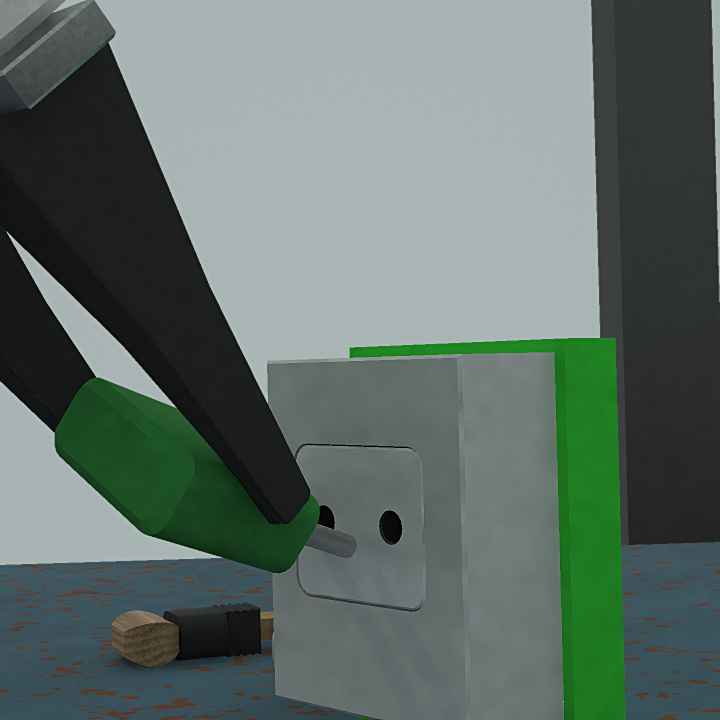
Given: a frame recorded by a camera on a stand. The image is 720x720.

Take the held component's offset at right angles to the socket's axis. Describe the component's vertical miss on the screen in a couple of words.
Too far up

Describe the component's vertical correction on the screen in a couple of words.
Move it down

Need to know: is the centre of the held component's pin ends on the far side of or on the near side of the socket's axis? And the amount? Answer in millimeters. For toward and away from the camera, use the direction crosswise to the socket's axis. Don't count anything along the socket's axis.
far side, 7.5 mm

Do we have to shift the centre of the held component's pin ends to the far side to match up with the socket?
no

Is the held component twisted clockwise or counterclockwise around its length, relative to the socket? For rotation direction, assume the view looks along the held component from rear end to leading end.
clockwise

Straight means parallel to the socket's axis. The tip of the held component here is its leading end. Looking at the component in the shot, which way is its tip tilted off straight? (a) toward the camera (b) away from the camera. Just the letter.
b

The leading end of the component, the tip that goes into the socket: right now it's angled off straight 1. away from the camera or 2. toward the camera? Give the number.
1

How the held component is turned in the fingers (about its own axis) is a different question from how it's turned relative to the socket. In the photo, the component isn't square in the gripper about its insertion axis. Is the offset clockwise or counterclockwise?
Clockwise

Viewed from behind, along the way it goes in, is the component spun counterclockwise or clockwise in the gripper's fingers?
clockwise

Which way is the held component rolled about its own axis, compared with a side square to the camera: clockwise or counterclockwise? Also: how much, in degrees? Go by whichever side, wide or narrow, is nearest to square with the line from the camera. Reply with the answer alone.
clockwise, 15.3°

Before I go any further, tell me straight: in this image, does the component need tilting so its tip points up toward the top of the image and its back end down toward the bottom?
Yes
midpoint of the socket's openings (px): (356, 524)
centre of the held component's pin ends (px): (317, 521)
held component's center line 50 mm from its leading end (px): (133, 457)
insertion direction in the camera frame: [0.76, -0.02, 0.65]
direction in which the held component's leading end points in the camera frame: [0.59, 0.29, 0.76]
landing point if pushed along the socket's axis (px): (330, 520)
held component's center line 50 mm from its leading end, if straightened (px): (87, 546)
